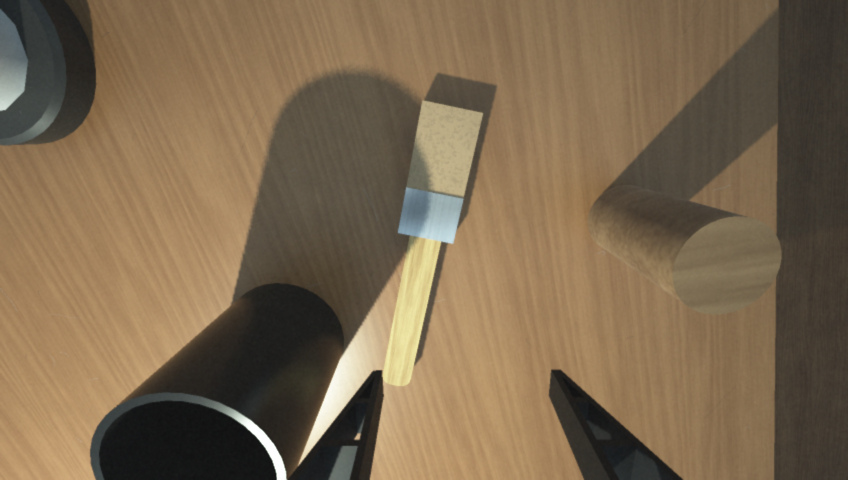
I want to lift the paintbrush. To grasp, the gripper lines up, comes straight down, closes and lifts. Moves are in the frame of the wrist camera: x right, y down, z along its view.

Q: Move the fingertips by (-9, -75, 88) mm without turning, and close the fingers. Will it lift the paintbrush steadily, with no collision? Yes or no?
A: Yes

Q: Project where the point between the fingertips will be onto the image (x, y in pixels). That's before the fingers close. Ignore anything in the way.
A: (431, 185)

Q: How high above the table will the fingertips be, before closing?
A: 8 mm
